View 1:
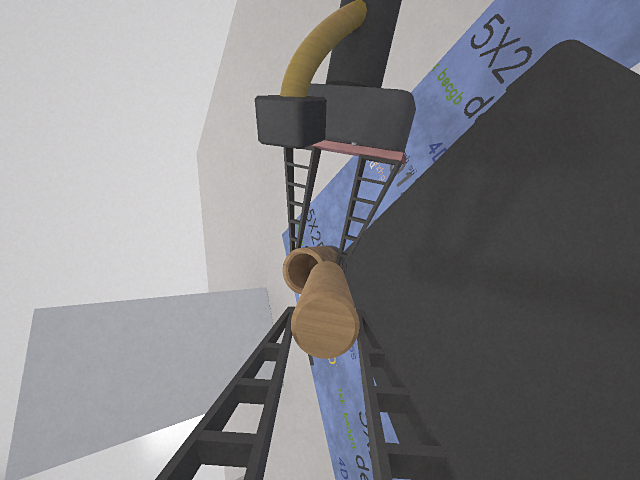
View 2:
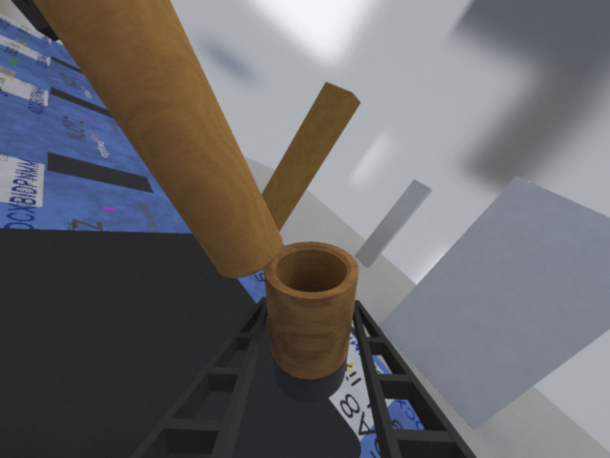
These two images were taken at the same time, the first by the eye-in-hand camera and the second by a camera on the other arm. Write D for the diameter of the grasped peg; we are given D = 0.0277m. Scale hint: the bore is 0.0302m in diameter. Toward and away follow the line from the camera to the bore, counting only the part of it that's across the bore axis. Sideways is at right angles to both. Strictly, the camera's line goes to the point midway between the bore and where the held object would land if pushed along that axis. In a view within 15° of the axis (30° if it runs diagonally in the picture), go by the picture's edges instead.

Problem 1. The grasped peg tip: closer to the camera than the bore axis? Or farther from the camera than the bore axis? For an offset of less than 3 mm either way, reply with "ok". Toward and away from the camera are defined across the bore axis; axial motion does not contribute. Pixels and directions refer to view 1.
Closer
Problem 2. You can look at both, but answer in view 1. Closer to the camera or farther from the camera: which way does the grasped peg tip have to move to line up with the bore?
Farther
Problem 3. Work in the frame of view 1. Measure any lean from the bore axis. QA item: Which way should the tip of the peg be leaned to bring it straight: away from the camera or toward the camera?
The tip should be leaned 18° toward the camera.
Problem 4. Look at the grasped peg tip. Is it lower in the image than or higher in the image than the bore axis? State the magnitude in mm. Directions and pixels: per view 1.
Lower, 11.8 mm
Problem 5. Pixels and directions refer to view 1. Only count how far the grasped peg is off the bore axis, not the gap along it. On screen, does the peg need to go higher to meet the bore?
Yes
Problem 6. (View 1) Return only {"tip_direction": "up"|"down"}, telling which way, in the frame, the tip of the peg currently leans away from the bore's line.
{"tip_direction": "up"}
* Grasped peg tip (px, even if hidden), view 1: (327, 278)
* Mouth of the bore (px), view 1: (303, 271)
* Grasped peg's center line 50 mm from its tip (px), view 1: (326, 294)
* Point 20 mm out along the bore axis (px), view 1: (291, 274)
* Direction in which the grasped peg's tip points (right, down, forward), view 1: [0.04, -0.04, 1.00]
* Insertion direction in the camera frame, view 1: [0.37, -0.01, 0.93]
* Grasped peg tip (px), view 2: (252, 256)
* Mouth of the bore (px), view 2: (311, 265)
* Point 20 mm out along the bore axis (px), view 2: (312, 222)
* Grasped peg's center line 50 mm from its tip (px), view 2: (181, 131)
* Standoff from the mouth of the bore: 5.5 mm
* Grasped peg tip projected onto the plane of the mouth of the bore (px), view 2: (253, 267)
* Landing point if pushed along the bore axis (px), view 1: (329, 277)
